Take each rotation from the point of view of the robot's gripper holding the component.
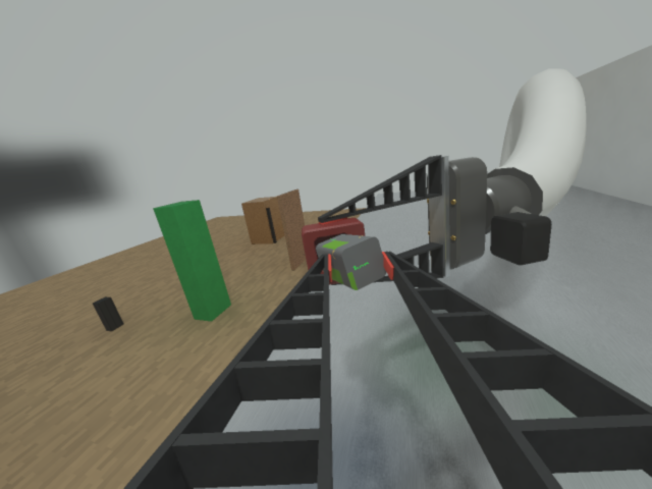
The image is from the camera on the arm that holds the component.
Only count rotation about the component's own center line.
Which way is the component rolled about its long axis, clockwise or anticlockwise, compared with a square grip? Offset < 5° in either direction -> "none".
Anticlockwise
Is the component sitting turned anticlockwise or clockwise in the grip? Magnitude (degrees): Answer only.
16.6° anticlockwise
